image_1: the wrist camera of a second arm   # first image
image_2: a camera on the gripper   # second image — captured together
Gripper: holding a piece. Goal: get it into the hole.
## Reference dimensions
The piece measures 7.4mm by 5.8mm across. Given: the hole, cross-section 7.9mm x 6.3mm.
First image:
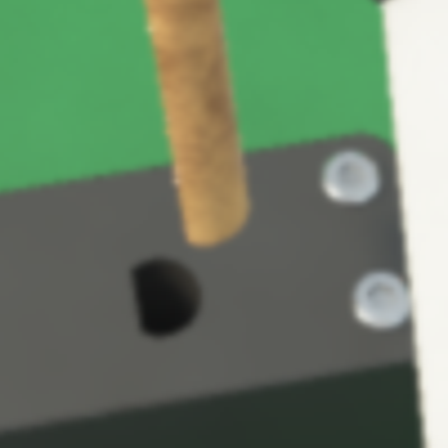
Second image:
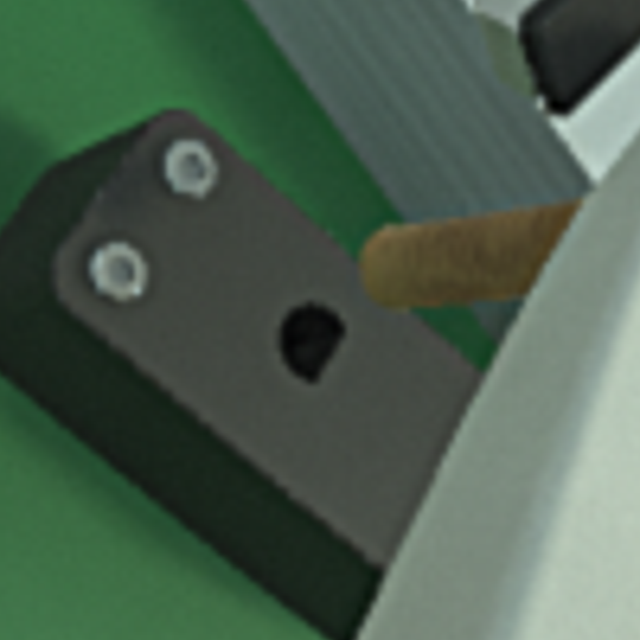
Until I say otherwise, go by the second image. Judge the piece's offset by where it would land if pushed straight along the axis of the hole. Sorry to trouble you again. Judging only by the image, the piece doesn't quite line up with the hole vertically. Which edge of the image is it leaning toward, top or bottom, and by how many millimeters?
Top, 5 mm
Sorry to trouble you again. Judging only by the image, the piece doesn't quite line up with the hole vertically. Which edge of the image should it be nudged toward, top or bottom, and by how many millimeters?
Bottom, 5 mm
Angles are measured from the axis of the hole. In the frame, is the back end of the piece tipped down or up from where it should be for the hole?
down
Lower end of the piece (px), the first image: [206, 206]
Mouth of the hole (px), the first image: [160, 297]
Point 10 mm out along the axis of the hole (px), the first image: [157, 245]
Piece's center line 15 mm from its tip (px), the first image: [190, 108]
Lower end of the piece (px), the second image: [394, 269]
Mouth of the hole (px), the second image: [314, 342]
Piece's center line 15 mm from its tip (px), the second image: [492, 257]
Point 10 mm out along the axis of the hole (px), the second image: [367, 328]
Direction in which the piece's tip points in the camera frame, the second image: [-0.68, 0.12, 0.72]
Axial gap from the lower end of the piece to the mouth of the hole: 19 mm
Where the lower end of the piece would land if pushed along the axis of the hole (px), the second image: [291, 299]
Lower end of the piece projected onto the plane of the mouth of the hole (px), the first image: [208, 307]
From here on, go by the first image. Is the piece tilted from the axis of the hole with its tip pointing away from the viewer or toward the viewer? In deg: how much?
Toward, 3 degrees
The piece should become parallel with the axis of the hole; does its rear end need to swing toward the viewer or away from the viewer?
Toward
